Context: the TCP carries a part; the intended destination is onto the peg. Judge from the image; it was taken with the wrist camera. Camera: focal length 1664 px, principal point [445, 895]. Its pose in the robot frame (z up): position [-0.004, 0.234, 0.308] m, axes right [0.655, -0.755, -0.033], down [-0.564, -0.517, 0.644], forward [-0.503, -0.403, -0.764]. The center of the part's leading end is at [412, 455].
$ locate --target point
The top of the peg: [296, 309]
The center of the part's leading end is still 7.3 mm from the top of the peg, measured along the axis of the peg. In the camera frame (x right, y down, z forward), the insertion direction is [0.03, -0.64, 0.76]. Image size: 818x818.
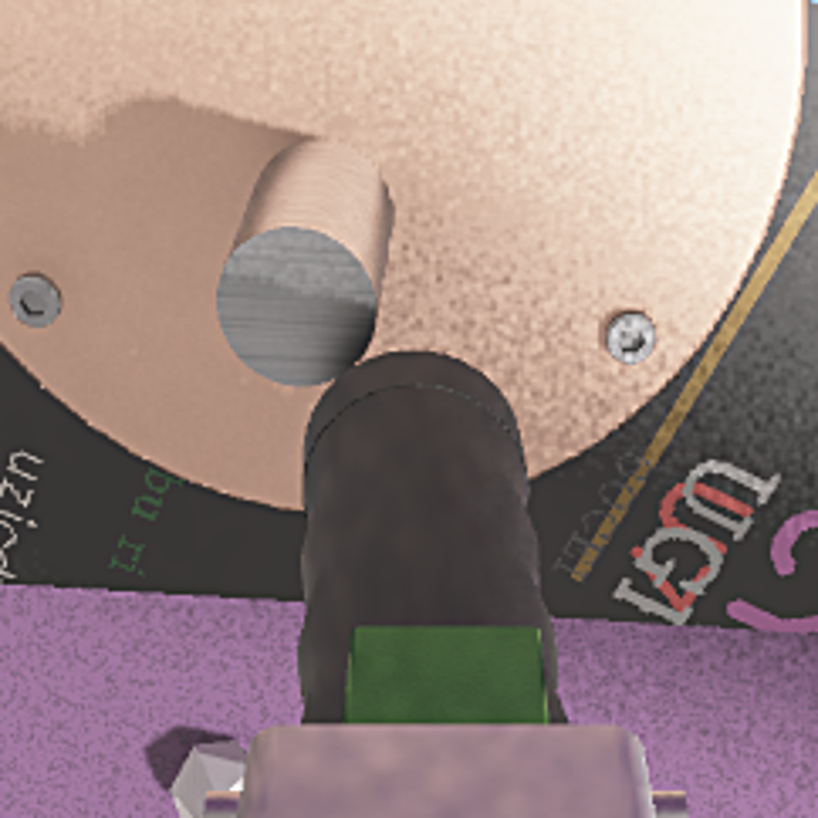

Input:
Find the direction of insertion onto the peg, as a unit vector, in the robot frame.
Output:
[0.00, 0.00, -1.00]
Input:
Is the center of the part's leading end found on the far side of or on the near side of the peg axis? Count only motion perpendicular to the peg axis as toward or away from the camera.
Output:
far side
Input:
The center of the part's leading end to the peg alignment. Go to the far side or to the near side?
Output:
near side
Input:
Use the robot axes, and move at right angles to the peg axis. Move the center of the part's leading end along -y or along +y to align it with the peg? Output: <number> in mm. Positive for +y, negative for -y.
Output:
16.7
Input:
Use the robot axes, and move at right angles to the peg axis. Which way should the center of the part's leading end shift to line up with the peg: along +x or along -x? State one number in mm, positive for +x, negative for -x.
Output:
1.3
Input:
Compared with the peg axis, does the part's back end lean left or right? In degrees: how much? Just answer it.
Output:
right, 4 deg
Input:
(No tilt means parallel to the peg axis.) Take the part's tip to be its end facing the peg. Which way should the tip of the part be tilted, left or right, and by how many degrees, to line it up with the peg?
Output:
Right, 4 degrees
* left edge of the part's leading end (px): [304, 435]
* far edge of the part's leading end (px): [392, 551]
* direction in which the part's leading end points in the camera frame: [-0.05, -0.64, 0.76]
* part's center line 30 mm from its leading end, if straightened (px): [396, 607]
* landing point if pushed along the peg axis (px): [416, 424]
